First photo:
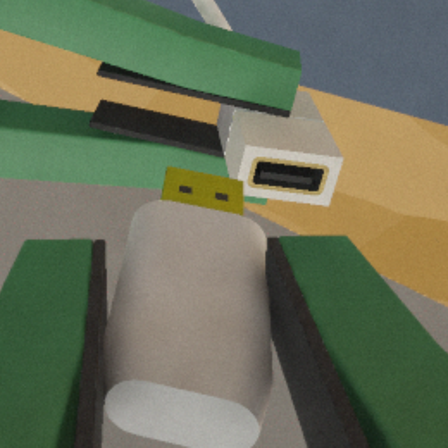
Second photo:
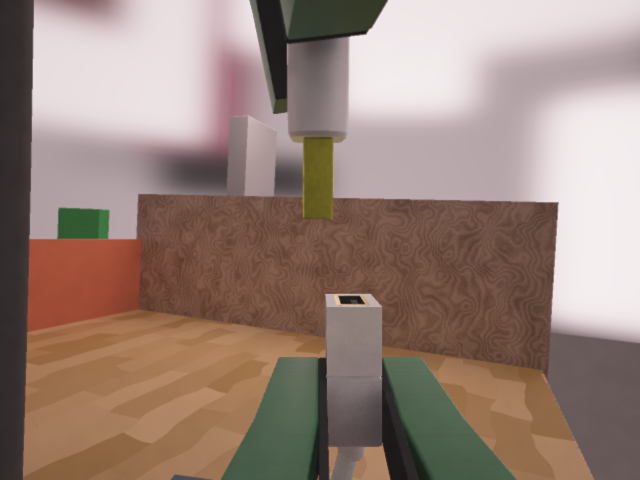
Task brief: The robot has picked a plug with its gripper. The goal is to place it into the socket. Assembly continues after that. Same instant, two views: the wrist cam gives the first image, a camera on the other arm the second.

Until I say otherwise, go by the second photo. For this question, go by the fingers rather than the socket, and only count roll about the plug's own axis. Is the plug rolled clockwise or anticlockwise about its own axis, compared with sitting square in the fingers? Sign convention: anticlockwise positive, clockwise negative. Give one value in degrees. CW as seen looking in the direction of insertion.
-8

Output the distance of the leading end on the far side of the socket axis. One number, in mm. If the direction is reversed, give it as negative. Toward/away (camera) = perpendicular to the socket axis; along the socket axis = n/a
-19.0

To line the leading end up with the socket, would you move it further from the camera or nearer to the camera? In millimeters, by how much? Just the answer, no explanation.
19.0 mm further

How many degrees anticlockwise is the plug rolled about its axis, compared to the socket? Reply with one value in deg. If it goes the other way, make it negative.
1

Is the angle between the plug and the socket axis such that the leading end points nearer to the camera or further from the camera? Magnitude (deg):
9° further

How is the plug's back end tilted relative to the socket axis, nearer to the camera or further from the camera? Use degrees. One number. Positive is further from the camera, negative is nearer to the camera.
-9
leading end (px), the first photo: (203, 184)
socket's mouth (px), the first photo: (288, 176)
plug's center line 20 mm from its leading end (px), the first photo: (194, 270)
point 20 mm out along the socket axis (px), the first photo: (315, 248)
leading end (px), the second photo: (317, 215)
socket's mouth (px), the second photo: (350, 299)
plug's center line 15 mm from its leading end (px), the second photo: (317, 120)
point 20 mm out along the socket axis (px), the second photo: (351, 204)
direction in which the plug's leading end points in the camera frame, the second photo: [0.00, 0.99, 0.17]
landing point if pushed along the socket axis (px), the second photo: (317, 317)
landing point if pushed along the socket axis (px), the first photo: (193, 129)
